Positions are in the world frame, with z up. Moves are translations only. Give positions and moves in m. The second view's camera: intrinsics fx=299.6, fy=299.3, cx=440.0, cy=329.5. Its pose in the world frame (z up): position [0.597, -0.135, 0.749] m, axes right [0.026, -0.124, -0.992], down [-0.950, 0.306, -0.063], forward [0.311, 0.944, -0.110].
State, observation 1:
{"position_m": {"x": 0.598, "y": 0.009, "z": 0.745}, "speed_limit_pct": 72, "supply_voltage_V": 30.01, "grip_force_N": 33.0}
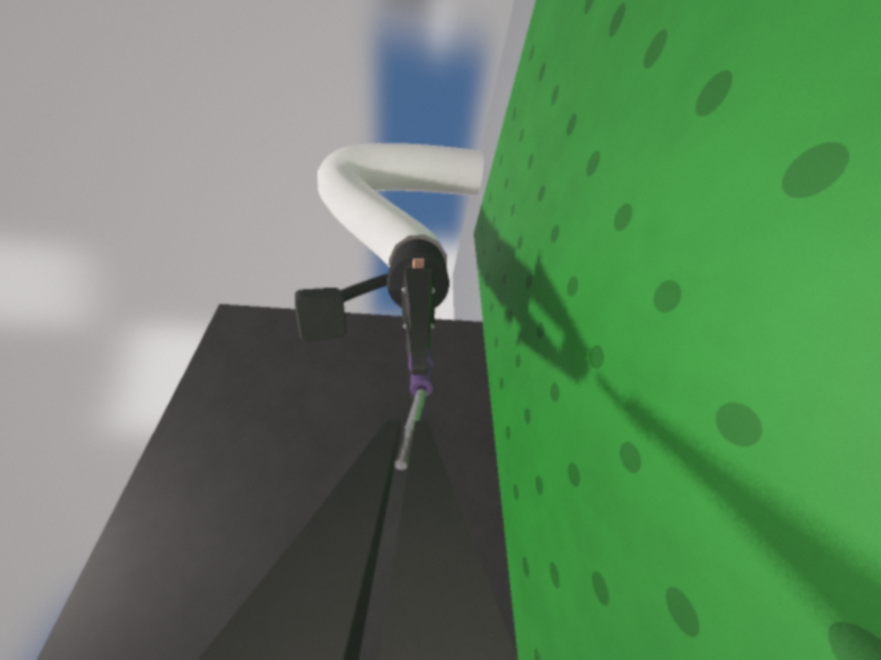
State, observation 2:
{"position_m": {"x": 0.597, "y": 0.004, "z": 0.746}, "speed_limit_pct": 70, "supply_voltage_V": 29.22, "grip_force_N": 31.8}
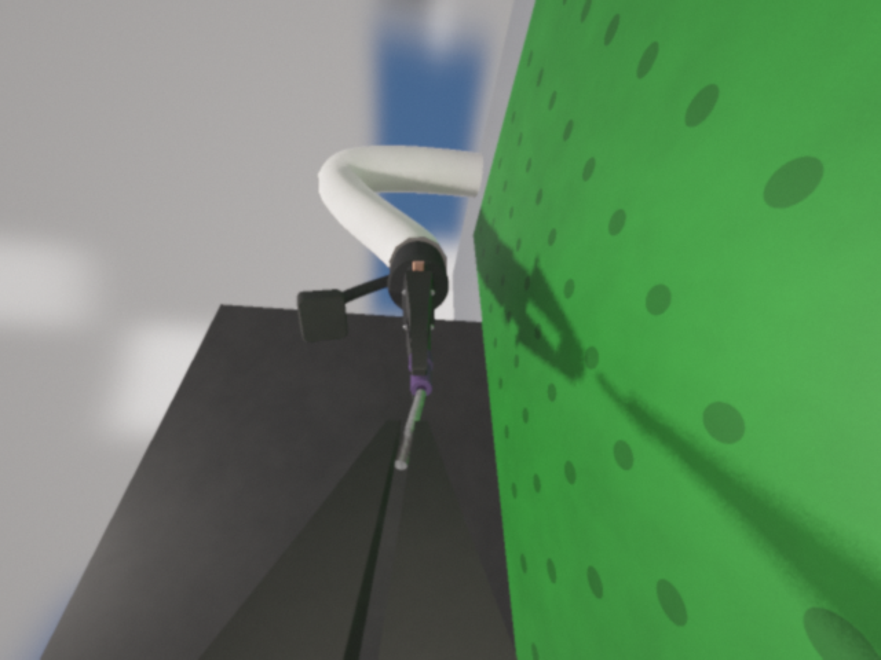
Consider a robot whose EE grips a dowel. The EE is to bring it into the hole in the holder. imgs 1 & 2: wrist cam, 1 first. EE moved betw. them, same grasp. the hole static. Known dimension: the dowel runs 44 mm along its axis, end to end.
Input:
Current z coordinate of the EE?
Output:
0.746

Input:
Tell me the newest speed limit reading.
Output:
70%

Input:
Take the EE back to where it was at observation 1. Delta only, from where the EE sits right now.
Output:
{"x": 0.001, "y": 0.005, "z": -0.001}
